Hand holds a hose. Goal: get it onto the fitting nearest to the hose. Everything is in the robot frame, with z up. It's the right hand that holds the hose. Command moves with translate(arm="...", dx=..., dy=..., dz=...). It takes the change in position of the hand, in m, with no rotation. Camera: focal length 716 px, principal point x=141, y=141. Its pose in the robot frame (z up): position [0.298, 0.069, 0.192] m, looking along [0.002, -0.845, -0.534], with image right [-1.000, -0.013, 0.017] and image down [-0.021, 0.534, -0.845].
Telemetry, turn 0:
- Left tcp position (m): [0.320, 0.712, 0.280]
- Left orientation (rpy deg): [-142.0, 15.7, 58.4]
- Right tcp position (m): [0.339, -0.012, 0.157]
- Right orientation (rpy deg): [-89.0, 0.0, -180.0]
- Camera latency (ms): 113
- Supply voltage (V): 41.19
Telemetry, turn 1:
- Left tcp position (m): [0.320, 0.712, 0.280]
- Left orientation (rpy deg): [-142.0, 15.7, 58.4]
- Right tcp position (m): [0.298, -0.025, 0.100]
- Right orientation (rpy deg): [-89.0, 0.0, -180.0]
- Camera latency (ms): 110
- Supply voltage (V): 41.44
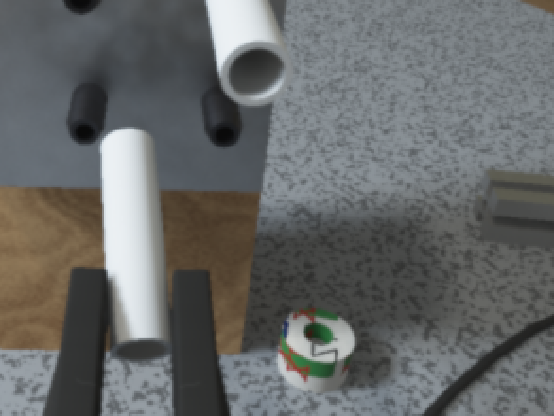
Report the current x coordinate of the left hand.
0.320 m
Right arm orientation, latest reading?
[-89.0, 0.0, -180.0]
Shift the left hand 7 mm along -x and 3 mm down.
translate(arm="left", dx=-0.007, dy=0.000, dz=-0.003)
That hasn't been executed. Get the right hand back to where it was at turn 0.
translate(arm="right", dx=0.041, dy=0.013, dz=0.057)
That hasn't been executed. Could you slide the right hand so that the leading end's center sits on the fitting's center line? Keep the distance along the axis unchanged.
translate(arm="right", dx=0.009, dy=0.000, dz=0.001)
